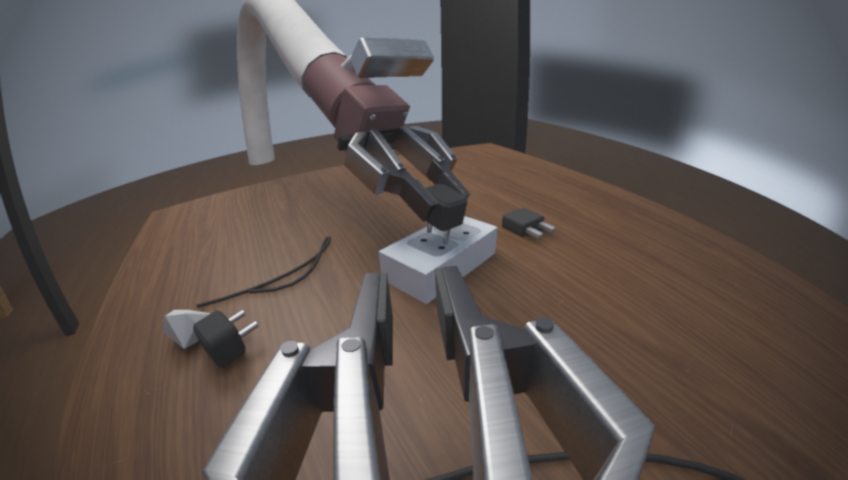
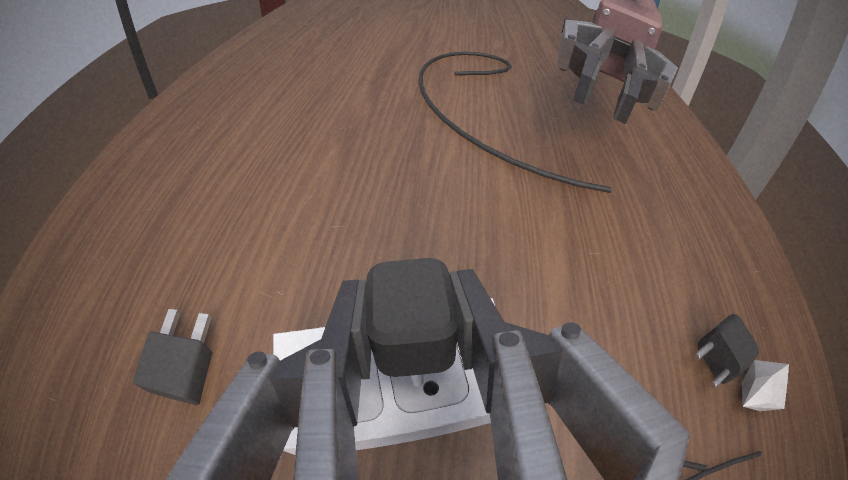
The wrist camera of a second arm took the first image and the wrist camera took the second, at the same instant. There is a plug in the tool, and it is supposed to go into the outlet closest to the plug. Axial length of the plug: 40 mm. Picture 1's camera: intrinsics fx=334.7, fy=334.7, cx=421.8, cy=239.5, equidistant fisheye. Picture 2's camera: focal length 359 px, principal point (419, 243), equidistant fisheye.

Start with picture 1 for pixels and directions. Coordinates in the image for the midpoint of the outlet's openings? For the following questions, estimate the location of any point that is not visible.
(432, 243)
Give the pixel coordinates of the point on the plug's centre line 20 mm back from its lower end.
(440, 215)
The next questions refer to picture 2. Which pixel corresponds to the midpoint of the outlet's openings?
(425, 365)
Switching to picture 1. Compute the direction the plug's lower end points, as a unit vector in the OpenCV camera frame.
[-0.12, 0.83, 0.55]
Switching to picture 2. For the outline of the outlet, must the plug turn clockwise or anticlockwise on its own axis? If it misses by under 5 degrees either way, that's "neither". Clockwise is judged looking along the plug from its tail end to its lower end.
Anticlockwise
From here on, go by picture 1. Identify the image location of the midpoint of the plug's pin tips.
(437, 237)
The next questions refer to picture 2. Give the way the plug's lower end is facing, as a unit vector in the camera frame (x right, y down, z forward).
[0.04, 0.74, 0.67]
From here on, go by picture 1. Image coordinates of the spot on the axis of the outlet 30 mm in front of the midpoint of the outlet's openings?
(432, 209)
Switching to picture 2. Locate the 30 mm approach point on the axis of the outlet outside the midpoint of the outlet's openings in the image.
(428, 334)
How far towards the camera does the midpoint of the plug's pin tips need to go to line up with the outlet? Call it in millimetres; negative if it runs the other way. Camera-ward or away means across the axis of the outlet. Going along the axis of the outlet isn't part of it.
1
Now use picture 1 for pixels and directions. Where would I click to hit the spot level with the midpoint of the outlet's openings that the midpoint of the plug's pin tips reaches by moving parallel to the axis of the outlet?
(437, 242)
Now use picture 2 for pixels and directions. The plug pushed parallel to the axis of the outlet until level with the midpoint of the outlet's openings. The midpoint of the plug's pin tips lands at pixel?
(415, 363)
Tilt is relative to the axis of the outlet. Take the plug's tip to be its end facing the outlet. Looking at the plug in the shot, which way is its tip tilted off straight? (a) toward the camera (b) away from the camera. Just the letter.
a
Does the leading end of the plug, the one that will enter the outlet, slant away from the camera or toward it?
toward
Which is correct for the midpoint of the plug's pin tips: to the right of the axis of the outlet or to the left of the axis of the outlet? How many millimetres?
4 mm left
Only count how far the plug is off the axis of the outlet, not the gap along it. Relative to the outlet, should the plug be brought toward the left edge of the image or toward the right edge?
It should be brought toward the right edge.
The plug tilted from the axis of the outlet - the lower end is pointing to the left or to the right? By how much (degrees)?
4 degrees right
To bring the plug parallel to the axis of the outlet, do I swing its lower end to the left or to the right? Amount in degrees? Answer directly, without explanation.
4 degrees left
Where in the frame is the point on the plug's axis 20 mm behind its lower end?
(412, 330)
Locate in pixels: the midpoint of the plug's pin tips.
(415, 359)
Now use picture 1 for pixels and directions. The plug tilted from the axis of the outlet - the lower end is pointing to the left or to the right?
Left
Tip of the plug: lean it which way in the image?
Right
